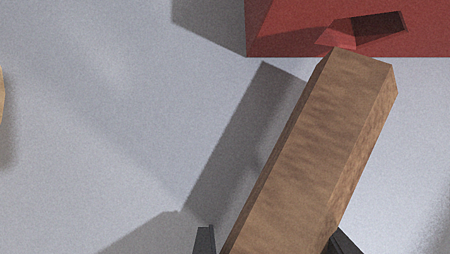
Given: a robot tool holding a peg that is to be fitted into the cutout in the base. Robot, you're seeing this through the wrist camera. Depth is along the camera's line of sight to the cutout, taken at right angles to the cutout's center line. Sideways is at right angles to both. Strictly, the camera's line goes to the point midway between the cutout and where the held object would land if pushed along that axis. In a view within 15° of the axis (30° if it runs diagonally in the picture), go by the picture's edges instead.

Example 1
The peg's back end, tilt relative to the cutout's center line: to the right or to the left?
left
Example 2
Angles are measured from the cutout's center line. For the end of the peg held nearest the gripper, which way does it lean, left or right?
left
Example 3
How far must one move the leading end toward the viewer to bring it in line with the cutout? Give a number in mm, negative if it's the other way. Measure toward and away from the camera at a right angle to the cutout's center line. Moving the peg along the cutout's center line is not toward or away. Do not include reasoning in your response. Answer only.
-1.8
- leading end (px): [357, 72]
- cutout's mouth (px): [361, 32]
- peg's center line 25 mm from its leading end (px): [327, 133]
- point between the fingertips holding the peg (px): [265, 240]
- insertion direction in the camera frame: [0.00, -0.97, 0.25]
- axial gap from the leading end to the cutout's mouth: 15.5 mm
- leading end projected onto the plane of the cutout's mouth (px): [352, 32]
